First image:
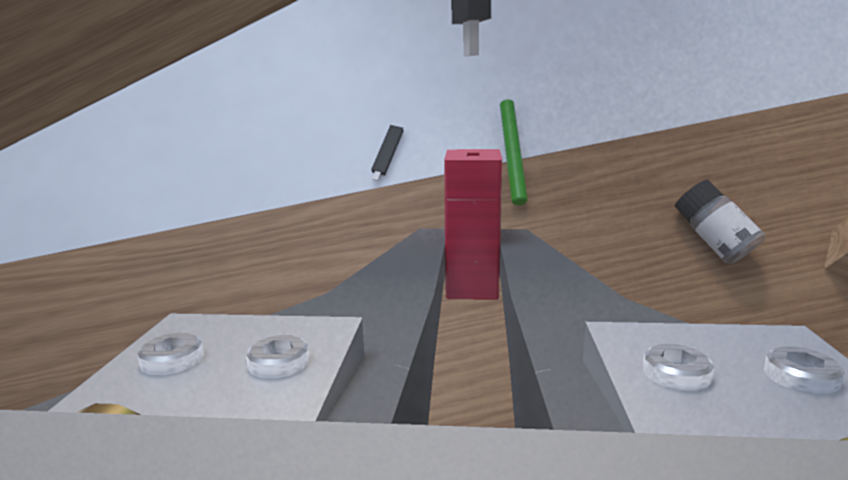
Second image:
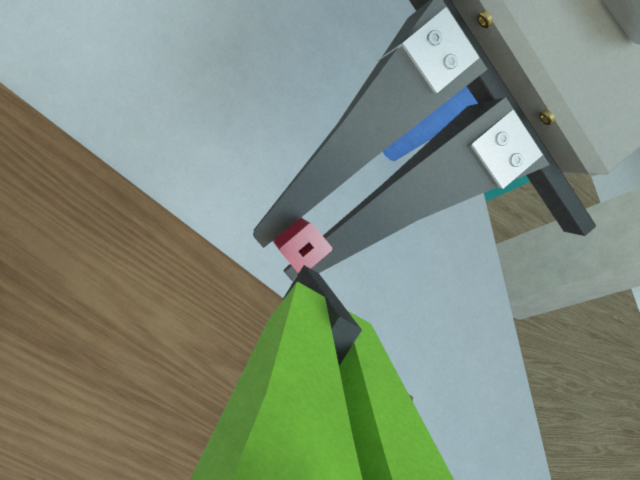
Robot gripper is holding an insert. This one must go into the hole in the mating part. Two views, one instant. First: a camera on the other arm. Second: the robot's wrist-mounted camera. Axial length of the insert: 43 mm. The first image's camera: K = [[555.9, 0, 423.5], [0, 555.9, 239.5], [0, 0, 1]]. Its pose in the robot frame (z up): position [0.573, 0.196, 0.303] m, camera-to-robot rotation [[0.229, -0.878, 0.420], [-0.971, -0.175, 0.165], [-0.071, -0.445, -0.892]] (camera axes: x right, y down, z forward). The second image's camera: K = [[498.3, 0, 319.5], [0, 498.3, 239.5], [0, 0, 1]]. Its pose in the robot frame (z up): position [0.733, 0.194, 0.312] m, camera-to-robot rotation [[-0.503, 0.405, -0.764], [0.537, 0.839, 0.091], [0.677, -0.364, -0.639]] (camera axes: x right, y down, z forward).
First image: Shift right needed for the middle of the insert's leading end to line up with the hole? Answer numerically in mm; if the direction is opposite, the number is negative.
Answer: 0.5
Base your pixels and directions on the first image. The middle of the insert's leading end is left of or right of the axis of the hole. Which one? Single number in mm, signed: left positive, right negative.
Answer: 0.5
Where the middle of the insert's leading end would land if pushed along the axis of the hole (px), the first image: (470, 148)
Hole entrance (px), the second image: (306, 249)
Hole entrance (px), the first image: (473, 154)
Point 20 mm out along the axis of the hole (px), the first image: (474, 35)
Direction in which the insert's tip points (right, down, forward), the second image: [-0.18, -0.17, 0.97]
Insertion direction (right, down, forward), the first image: [0.02, 0.95, 0.31]
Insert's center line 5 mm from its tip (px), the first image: (470, 26)
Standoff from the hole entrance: 16.8 mm
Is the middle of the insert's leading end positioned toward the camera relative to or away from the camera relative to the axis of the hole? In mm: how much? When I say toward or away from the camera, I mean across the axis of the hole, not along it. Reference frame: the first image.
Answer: 6.8 mm away
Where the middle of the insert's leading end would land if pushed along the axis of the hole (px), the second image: (288, 266)
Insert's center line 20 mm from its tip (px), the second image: (311, 304)
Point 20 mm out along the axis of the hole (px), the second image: (320, 262)
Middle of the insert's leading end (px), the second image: (297, 280)
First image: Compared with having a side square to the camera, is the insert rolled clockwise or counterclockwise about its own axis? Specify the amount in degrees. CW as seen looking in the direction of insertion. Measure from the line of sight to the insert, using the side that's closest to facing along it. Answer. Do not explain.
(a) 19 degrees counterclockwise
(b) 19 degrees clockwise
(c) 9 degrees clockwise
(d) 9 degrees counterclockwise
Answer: a
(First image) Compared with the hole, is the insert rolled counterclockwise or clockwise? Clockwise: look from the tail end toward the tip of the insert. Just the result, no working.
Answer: Counterclockwise
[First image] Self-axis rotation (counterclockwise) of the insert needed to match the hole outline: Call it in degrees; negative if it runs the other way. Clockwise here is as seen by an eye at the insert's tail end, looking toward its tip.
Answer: -19
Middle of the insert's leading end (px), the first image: (471, 55)
